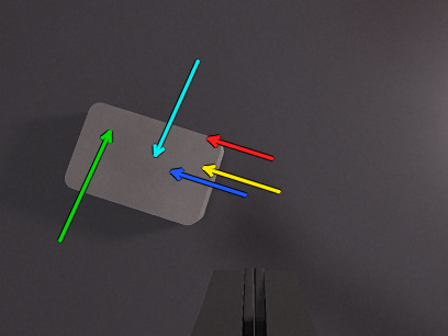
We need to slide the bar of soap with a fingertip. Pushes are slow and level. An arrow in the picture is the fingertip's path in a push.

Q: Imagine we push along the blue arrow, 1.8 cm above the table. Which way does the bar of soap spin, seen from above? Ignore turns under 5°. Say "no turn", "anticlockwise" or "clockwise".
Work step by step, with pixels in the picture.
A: The push goes from (245, 195) to (172, 171).
In the picture, it goes mostly left.
The center of mass is at (148, 163).
The push's line passes through the center of mass.
Pushing left, through the center of mass, slides it with almost no turn.
Answer: no turn
